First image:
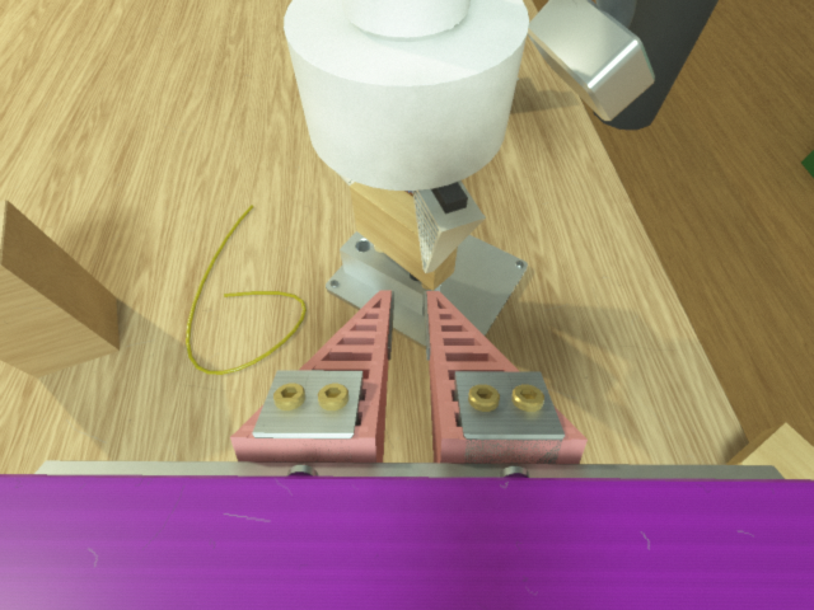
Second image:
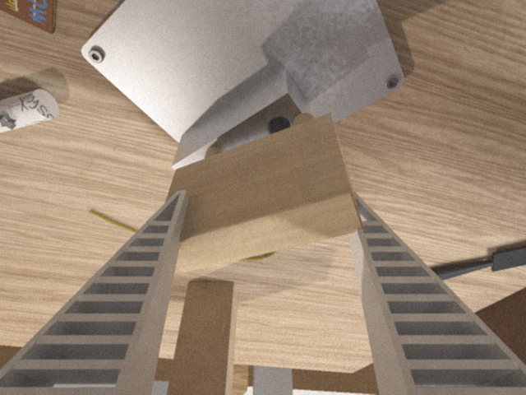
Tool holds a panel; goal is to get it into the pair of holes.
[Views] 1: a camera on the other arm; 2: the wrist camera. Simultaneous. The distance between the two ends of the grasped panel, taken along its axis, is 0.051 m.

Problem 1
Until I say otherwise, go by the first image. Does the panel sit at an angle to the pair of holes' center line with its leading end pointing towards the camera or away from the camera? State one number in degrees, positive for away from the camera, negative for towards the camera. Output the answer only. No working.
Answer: -1

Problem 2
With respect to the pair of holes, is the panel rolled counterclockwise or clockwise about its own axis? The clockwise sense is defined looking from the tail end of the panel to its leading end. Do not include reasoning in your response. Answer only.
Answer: Clockwise

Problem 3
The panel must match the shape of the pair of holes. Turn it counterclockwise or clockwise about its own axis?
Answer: Counterclockwise

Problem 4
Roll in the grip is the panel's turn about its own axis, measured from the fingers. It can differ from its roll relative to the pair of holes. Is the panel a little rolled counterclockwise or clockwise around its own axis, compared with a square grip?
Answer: Counterclockwise

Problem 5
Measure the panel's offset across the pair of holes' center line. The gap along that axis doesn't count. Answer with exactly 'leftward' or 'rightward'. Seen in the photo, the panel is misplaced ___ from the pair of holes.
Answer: rightward

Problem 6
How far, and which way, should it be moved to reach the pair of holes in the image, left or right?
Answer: 8.8 mm left

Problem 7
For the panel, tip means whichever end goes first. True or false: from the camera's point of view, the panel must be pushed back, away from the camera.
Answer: True

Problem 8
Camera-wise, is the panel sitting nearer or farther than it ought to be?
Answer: nearer

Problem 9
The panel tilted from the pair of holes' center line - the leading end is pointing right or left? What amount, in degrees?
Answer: 0°
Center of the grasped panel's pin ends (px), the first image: [404, 265]
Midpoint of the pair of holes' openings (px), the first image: [389, 259]
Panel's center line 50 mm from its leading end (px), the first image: [402, 207]
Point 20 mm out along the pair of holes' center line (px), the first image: [388, 238]
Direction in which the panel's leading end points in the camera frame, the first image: [0.01, 0.52, 0.85]
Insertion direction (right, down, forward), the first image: [0.01, 0.51, 0.86]
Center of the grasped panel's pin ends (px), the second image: [257, 138]
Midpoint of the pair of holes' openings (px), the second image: [239, 150]
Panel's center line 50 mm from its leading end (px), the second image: [253, 236]
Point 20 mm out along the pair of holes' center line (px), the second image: [236, 182]
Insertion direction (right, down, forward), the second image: [0.00, -0.73, 0.68]
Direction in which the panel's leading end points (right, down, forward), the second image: [0.01, -0.73, 0.68]
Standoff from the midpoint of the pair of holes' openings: 0.0004 m
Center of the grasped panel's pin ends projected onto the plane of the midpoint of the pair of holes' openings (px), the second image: [257, 138]
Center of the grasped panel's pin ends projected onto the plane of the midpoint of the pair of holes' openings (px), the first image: [404, 265]
